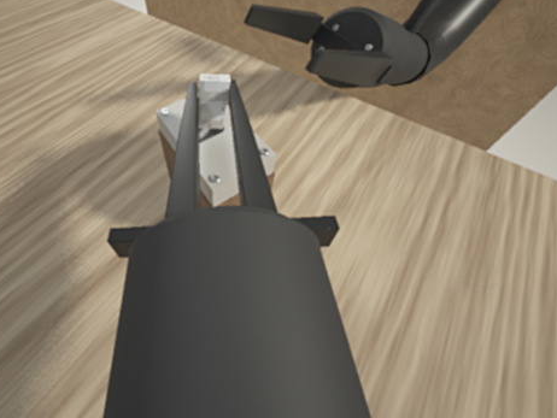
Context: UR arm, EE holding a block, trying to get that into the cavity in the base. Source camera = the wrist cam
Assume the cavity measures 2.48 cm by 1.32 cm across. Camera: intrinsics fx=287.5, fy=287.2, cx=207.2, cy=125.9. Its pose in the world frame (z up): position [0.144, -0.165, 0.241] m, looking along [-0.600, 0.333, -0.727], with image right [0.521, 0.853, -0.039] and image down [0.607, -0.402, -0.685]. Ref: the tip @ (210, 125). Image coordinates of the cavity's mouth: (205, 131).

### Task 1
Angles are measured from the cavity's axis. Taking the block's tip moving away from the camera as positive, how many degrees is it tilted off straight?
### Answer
4.8°
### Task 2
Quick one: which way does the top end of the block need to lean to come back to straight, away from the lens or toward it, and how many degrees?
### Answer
Away from the lens, 4.8°
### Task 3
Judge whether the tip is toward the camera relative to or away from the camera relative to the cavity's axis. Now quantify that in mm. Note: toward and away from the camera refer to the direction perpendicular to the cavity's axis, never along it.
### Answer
Toward, 1 mm
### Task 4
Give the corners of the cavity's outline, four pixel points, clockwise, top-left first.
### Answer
(185, 132), (215, 118), (226, 129), (195, 144)
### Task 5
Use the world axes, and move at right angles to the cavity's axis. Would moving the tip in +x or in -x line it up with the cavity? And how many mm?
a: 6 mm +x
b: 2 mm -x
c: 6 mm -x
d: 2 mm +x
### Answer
b
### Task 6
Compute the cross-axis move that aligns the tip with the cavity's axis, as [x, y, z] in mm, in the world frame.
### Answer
[-2.1, -2.3, 0.0]
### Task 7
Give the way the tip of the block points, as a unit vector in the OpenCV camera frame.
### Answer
[-0.06, 0.62, 0.78]
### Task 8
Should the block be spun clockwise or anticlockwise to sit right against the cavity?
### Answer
anticlockwise
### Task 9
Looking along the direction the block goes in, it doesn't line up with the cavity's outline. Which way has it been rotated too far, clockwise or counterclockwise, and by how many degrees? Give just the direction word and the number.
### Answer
clockwise 29.7
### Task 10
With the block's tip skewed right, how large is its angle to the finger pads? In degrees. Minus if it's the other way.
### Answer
-6.8
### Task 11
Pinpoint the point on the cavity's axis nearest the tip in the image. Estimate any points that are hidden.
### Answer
(205, 124)
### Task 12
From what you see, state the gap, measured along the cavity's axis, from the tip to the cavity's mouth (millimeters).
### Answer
6 mm
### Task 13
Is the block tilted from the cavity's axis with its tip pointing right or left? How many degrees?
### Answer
Left, 5.4°
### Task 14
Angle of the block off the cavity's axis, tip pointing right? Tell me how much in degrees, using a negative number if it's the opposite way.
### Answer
-5.4
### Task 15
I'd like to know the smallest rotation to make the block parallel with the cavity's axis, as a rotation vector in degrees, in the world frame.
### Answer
[2, -7, 0]
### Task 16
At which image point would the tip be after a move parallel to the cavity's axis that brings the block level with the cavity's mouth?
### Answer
(210, 131)
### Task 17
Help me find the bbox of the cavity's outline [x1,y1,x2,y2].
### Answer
[185, 118, 226, 144]
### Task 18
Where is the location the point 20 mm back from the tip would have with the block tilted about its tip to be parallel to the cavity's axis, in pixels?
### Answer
(208, 103)
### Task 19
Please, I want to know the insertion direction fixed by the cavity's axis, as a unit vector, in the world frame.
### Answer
[0.00, 0.00, -1.00]
